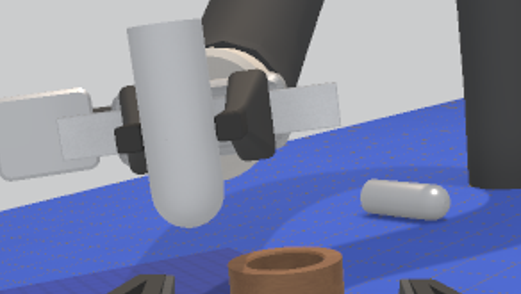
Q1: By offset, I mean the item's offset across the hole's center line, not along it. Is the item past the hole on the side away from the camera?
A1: Yes
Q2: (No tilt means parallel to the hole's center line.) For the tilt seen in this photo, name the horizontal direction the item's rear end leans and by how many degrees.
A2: Left, 2°
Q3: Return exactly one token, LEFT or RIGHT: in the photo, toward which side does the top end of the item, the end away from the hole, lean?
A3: LEFT
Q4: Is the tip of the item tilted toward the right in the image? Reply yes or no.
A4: yes
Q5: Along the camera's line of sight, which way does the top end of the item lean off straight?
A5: Away from the camera
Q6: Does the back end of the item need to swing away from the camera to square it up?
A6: No
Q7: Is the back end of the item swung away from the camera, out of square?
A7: Yes
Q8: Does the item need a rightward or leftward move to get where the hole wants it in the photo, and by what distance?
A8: Rightward, 25.7 mm
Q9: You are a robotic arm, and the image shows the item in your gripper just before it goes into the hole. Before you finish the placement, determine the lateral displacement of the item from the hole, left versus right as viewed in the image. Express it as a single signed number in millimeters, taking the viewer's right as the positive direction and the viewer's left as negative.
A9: -25.7 mm
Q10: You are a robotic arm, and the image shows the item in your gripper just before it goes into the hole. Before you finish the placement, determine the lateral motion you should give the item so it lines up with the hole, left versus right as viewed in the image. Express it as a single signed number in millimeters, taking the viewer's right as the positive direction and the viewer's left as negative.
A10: +25.7 mm
